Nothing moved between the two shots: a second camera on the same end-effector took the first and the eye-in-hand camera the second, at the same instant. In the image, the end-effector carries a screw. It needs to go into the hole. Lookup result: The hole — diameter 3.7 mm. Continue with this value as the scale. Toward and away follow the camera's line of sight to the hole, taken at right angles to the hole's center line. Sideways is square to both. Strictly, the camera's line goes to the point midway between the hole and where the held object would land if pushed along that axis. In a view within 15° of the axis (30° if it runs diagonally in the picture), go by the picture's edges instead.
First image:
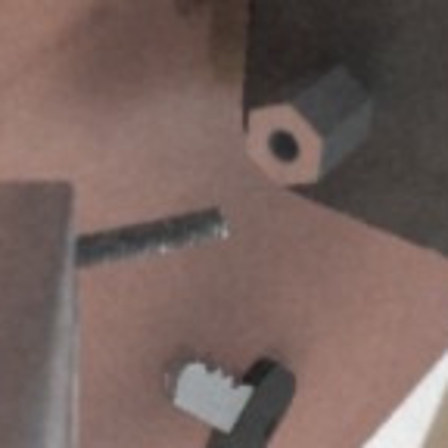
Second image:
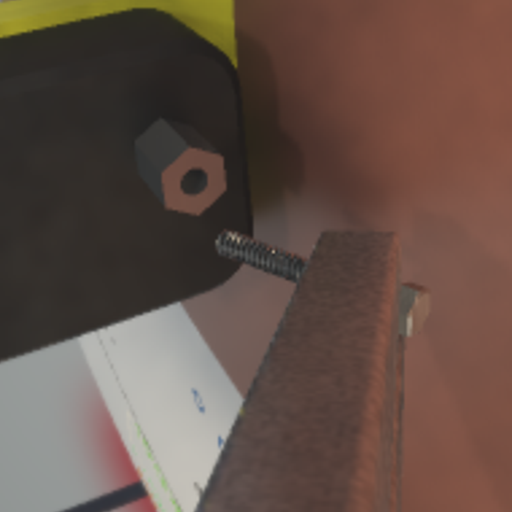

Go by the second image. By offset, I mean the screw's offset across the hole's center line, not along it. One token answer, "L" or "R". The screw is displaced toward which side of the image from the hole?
L

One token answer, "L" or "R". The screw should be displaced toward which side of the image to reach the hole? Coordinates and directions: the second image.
R

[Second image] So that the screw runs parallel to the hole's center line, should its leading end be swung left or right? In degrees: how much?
Right, 22°

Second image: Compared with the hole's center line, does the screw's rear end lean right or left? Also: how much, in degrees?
Right, 22°

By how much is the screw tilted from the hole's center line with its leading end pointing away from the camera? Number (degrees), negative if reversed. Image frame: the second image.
-17
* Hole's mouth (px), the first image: (283,146)
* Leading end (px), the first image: (220,222)
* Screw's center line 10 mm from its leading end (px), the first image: (113,245)
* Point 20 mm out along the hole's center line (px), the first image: (158,243)
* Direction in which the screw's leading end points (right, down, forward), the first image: [0.91, -0.13, 0.39]
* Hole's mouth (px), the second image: (194,181)
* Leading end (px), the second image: (223,241)
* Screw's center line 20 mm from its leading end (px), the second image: (385,300)
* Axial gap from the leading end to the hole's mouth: 14.3 mm
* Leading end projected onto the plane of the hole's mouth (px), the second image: (176,188)
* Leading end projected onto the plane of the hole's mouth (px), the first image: (305,153)

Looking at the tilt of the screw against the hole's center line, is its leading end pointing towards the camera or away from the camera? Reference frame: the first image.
Towards

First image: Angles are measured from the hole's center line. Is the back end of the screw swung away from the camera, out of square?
Yes
